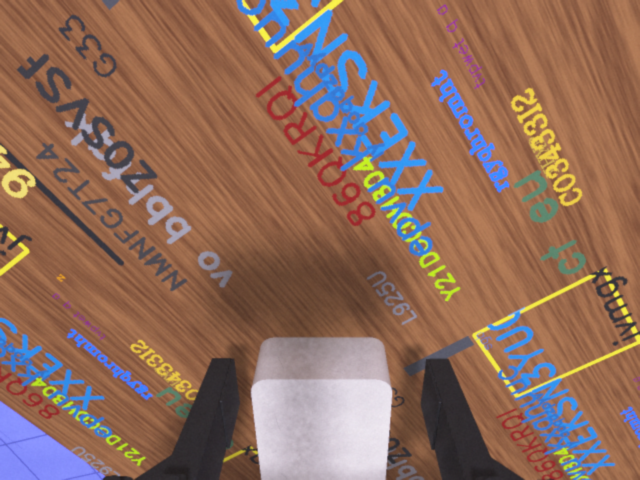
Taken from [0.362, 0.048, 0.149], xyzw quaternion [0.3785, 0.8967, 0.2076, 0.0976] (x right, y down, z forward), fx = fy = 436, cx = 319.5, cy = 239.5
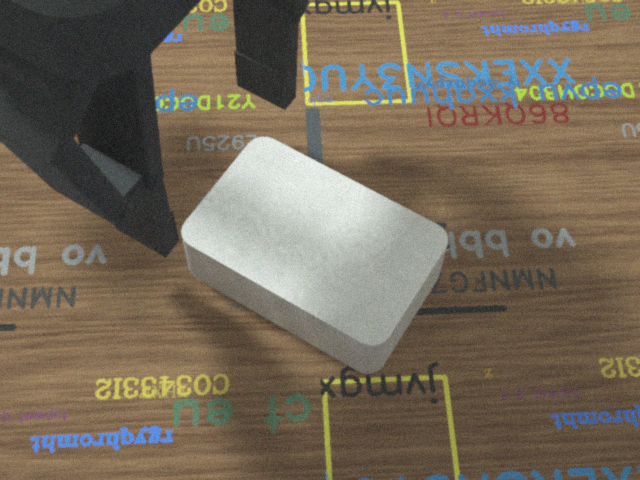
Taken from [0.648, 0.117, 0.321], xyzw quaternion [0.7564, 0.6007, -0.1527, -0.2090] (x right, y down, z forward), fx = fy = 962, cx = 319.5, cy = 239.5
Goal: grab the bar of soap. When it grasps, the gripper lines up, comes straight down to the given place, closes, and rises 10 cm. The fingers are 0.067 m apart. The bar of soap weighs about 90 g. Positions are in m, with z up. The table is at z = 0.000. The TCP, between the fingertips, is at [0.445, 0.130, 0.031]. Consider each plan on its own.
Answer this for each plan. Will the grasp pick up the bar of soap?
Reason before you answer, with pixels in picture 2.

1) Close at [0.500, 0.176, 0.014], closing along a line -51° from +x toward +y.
Open fingertips: [312, 356] and [422, 225]
Their height above the table: 0.014 m
Way in: clear.
The fingers overlap it by 0.011 m from their tips.
Width at the pads: 0.055 m
Once gripped, the pads press on it head-on.
Weight: about 90 g
Center of mass: [314, 251], 0.026 m horizontally from the middle of where it's gripped
The pads can hold that.
Answer: Yes.

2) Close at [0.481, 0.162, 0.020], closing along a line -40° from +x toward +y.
Open fingertips: [274, 317] and [359, 174]
Their height above the table: 0.020 m
Way in: clear.
The fingers overlap it by 0.005 m from their tips.
Width at the pads: 0.055 m
Once gripped, the pads press on it about 5° from head-on.
Weight: about 90 g
Center of mass: [314, 251], 0.002 m horizontally from the middle of where it's gripped
The pads can hold that.
Answer: Yes.

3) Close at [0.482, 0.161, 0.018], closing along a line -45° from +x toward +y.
Open fingertips: [264, 318] and [362, 182]
Their height above the table: 0.018 m
Way in: clear.
The fingers overlap it by 0.007 m from their tips.
Width at the pads: 0.053 m
Once gripped, the pads press on it head-on.
Weight: about 90 g
Center of mass: [314, 251], 0.001 m horizontally from the middle of where it's gripped
The pads can hold that.
Answer: Yes.

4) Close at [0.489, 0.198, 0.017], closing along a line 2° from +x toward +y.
Open fingertips: [392, 172] and [451, 327]
Their height above the table: 0.017 m
Way in: clear.
The fingers overlap it by 0.008 m from their tips.
They meet a corner or a slope.
That's too steep for friction to hold.
Answer: No.

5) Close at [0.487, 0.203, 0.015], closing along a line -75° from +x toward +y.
Open fingertips: [351, 279] and [505, 204]
Their height above the table: 0.015 m
Way in: a finger hits the bar of soap at [335, 244].
Answer: No.
